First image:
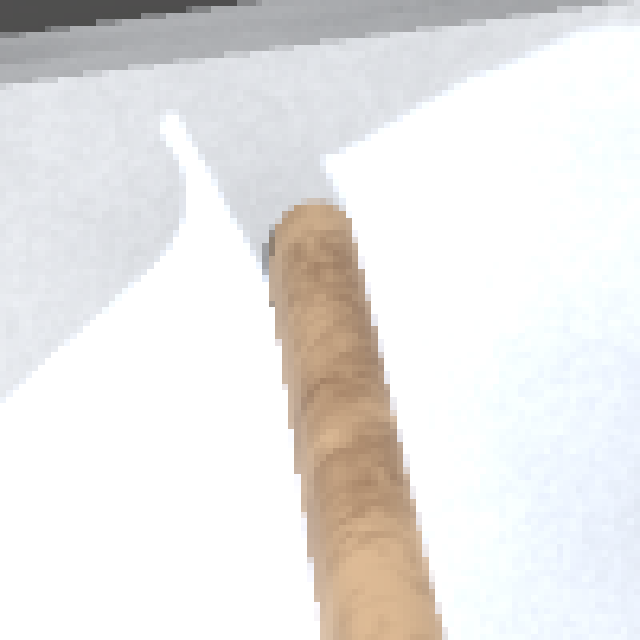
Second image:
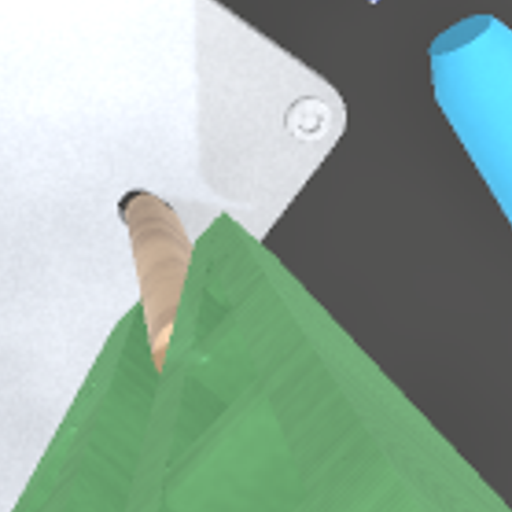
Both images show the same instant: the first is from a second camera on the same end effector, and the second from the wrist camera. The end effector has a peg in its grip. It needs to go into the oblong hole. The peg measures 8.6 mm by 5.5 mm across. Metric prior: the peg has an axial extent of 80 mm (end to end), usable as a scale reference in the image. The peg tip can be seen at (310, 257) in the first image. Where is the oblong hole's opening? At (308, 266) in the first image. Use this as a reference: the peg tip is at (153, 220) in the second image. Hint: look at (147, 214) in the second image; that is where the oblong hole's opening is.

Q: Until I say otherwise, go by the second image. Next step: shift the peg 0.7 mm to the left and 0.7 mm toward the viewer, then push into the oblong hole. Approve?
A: Not yet. Tilt the peg's tail end 12° away from the viewer, pivoting on its tip. Roll it 6° anticlockwise, as seen from its tail end. Then make that move, and slide it straight in.
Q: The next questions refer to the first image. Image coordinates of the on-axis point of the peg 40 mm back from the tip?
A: (370, 584)
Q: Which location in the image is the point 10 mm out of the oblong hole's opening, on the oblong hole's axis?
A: (344, 314)
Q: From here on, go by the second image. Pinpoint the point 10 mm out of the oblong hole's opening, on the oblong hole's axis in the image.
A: (152, 240)
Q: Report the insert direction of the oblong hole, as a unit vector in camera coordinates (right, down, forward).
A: [-0.10, -0.24, 0.97]
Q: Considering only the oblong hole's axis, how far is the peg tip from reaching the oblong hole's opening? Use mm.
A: 0.9 mm
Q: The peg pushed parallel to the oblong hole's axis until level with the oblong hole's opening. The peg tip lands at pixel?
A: (153, 218)
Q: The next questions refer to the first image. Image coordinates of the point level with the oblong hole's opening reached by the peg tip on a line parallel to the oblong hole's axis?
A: (307, 253)
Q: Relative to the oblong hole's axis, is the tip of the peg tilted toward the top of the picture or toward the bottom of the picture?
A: Up
